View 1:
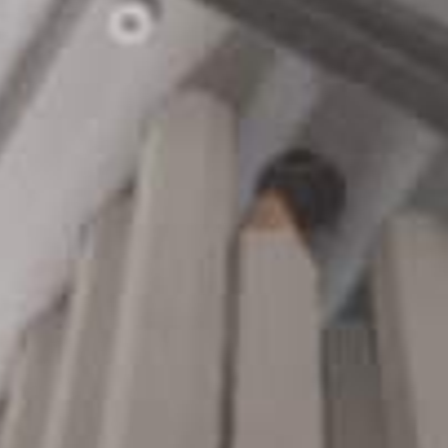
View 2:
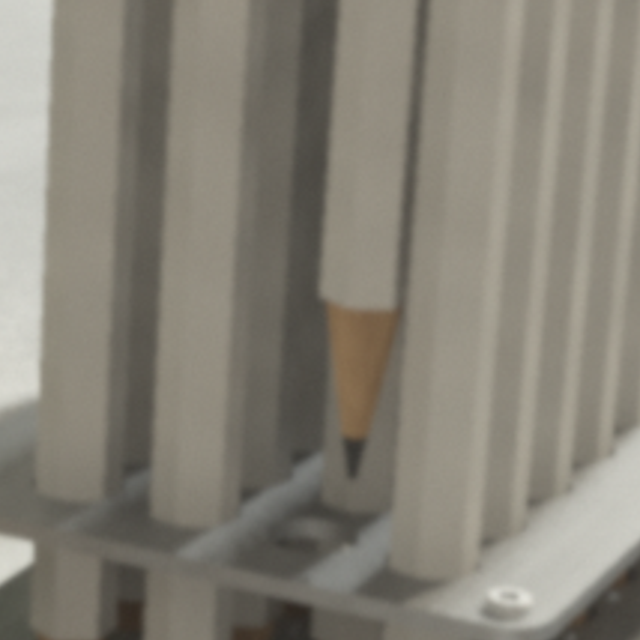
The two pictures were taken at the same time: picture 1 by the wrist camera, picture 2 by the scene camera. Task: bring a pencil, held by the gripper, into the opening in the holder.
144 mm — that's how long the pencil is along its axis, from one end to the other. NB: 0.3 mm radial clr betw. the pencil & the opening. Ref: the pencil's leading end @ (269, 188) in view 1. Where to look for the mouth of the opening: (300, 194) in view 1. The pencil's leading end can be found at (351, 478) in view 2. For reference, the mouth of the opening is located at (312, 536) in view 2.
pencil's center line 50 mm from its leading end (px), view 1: (265, 403)
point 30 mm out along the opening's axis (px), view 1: (303, 302)
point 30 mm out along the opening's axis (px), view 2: (328, 289)
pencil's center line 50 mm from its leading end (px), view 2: (383, 48)
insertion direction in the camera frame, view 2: [-0.07, 0.92, 0.39]
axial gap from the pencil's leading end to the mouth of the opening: 8.9 mm
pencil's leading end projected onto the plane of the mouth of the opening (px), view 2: (346, 550)
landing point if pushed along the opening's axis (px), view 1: (269, 160)
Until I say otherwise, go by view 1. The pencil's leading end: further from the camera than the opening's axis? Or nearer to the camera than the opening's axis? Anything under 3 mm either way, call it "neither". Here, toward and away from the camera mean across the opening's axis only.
nearer
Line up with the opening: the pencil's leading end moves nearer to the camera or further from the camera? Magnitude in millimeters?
further, 4.3 mm
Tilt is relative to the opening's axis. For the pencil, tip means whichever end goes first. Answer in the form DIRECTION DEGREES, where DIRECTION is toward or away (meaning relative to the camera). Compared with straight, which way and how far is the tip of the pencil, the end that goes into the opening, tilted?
toward 1.7
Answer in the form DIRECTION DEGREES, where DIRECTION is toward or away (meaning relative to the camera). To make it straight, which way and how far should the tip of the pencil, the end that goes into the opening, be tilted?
away 1.7
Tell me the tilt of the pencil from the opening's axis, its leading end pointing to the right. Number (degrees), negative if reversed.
+0.5
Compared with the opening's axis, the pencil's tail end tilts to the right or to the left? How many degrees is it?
left, 0.5°
